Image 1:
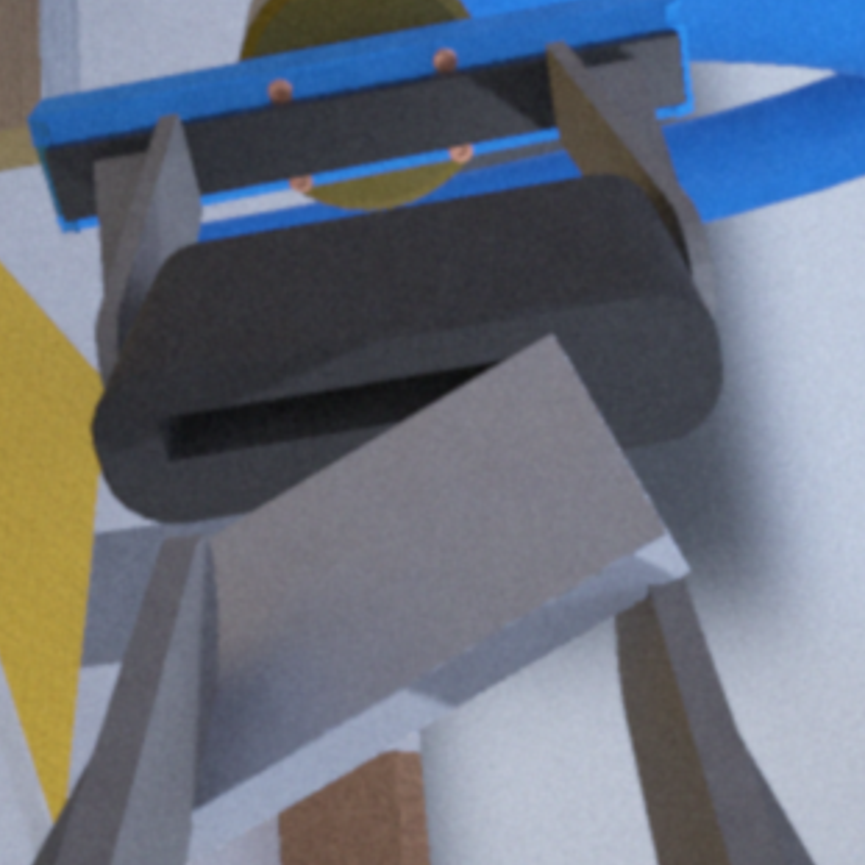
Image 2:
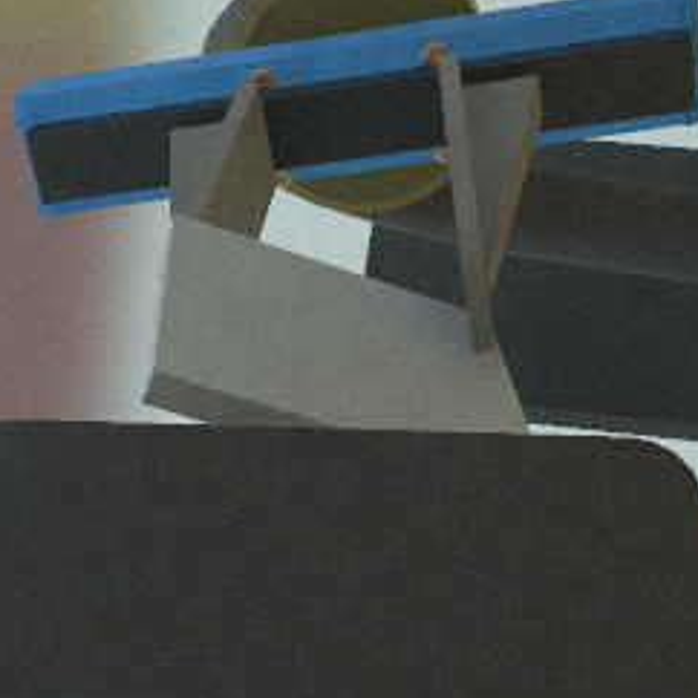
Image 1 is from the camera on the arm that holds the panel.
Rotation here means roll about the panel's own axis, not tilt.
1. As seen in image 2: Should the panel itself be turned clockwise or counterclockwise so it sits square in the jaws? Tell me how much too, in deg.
30 degrees counterclockwise
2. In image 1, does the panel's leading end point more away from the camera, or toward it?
Away
